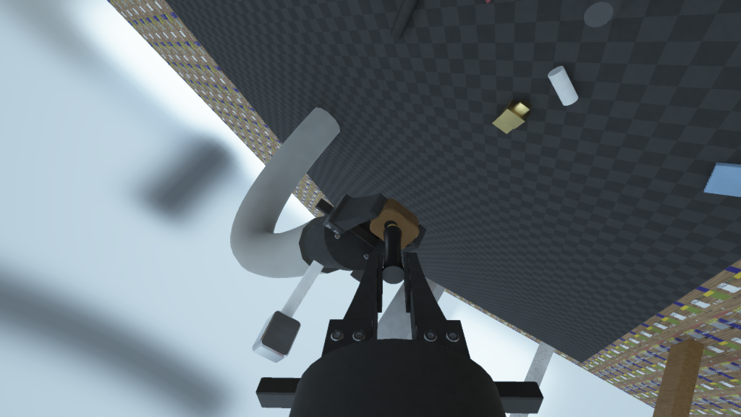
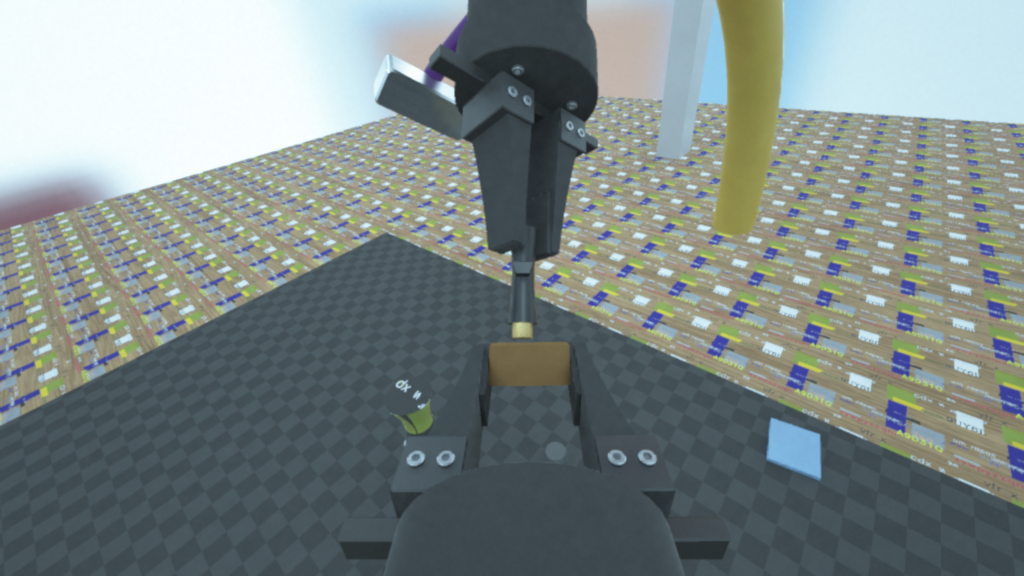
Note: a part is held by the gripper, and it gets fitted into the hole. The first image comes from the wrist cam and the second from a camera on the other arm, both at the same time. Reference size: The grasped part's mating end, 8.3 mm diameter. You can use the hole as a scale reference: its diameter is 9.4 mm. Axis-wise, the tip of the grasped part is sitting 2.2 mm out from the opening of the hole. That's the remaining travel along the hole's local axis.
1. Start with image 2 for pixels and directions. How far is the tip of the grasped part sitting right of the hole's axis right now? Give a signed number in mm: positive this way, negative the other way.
1.5
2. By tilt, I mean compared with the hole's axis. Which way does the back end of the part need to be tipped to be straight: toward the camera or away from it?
The back end needs to be tipped toward the camera.
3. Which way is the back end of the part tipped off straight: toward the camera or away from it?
The back end is tipped away from the camera.
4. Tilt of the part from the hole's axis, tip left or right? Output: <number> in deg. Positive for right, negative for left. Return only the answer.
-1
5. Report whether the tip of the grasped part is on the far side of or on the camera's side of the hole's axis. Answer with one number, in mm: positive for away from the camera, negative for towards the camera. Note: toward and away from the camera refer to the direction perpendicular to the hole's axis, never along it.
0.2
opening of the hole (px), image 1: x=390, y=226
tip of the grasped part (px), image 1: x=392, y=228
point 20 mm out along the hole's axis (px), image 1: x=389, y=243
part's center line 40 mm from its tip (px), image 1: x=393, y=266
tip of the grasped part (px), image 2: x=522, y=338
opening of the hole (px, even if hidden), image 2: x=518, y=343
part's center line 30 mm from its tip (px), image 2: x=523, y=268
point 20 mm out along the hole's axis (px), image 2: x=518, y=295
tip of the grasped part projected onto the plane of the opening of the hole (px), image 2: x=522, y=343
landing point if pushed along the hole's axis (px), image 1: x=392, y=227
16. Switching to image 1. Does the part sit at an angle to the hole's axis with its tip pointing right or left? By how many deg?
left, 3°
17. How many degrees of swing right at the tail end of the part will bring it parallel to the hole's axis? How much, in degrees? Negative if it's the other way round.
-3
